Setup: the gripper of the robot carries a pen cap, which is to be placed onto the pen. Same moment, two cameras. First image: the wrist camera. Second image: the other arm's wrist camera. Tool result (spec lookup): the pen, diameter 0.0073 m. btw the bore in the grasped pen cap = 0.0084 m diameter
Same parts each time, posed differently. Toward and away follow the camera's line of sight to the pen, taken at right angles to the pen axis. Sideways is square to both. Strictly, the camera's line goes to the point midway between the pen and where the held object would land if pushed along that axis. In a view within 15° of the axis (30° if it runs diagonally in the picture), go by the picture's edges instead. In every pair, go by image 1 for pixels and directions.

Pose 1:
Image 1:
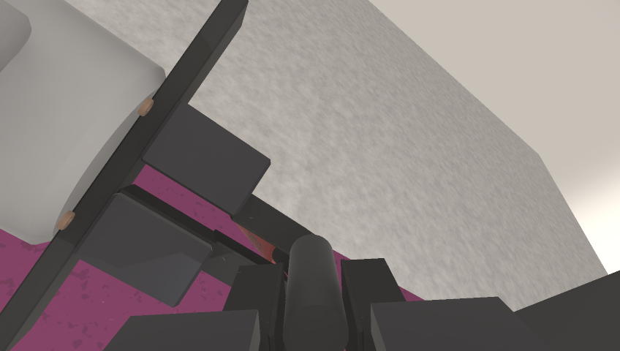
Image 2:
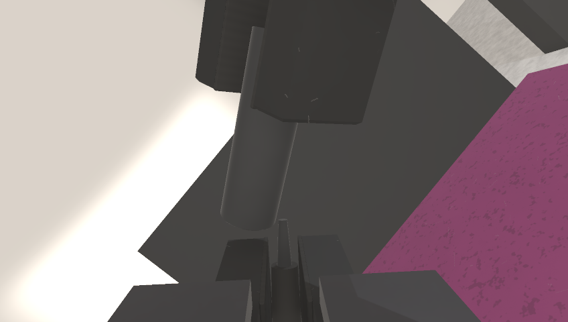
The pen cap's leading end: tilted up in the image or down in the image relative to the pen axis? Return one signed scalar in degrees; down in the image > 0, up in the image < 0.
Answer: -17
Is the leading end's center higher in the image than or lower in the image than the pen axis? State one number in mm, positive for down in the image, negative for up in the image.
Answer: -6.3
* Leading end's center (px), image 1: [311, 254]
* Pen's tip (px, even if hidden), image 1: [311, 284]

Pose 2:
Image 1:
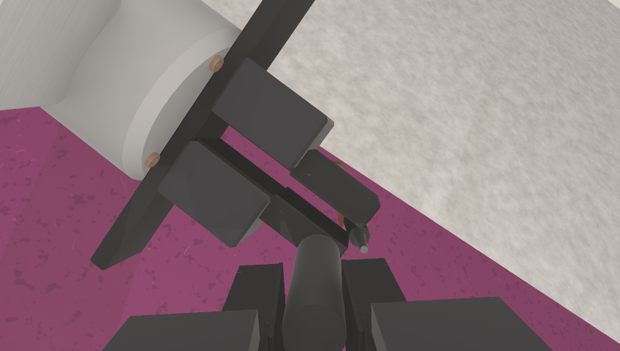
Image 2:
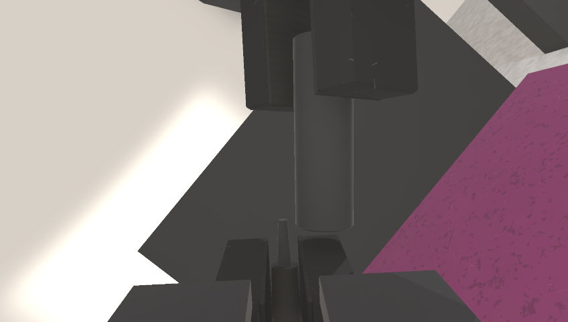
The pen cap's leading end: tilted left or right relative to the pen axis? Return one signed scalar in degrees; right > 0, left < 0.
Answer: 2
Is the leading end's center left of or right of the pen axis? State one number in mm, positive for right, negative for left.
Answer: -13.1
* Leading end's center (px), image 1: [318, 254]
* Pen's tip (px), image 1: [364, 249]

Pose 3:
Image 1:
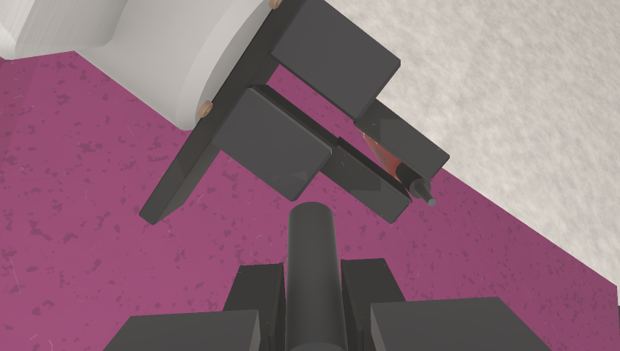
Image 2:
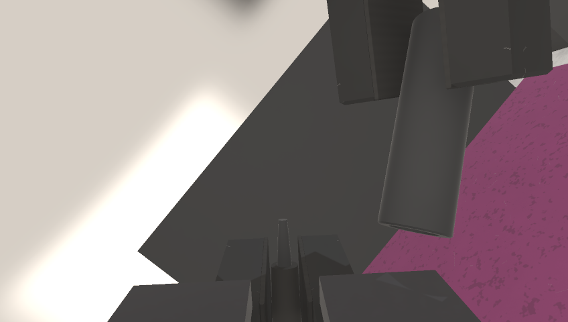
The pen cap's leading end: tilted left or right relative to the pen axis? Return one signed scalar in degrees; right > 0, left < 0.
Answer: 7
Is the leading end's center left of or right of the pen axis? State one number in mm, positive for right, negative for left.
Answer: -31.9
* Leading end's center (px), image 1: [310, 218]
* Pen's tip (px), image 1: [431, 202]

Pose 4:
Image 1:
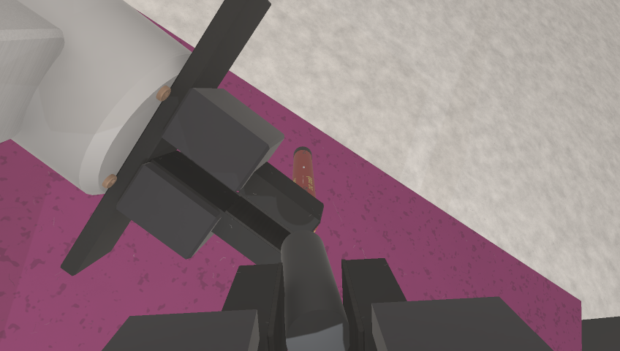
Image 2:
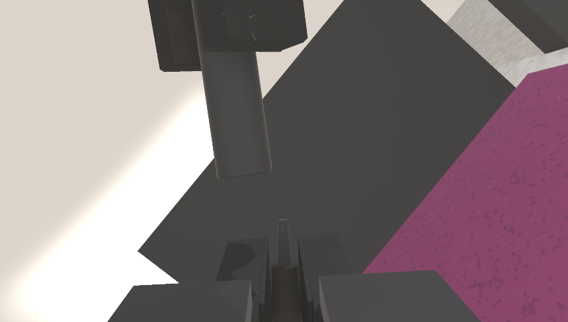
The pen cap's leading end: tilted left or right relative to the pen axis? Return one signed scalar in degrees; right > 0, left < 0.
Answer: -4
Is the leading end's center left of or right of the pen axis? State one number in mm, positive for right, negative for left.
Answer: -0.6
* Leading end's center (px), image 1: [302, 249]
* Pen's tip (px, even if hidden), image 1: [304, 261]

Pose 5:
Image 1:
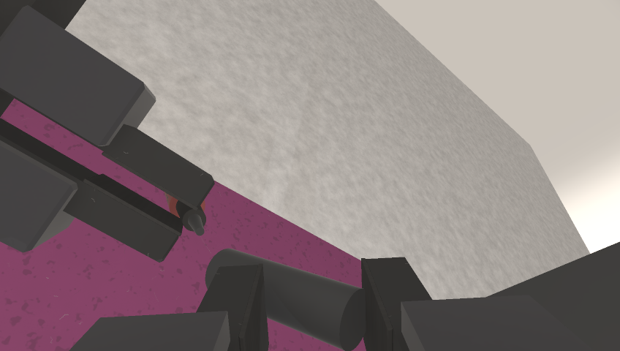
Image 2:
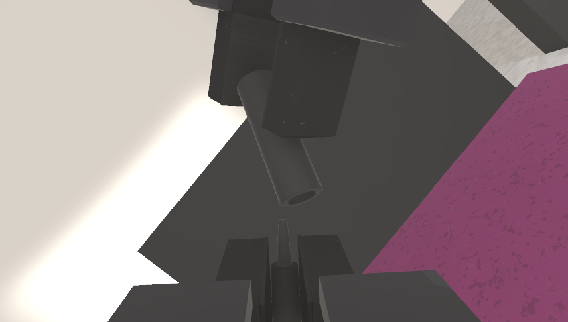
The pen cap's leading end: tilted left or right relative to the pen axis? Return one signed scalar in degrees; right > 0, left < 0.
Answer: -28
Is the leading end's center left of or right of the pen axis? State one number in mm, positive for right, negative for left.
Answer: 0.8
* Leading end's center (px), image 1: [223, 271]
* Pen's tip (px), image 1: [200, 231]
